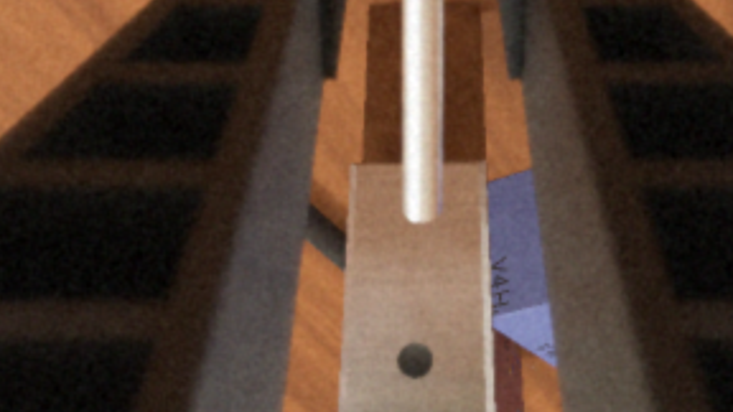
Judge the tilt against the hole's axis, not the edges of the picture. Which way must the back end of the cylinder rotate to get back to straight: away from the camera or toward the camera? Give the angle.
Toward the camera, 25°

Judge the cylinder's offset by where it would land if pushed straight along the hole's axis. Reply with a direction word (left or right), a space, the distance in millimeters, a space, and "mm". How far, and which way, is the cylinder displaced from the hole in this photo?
right 3.1 mm

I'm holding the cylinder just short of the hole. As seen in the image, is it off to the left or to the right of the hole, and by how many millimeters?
To the right, 3.1 mm

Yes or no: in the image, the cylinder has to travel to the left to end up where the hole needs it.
Yes

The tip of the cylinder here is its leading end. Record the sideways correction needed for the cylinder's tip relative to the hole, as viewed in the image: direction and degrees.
Right, 5°

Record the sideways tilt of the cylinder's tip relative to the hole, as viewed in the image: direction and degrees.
Left, 5°

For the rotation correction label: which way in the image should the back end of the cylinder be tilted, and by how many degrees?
Left, 5°

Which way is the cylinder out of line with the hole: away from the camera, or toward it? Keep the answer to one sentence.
It is out of line away from the camera.
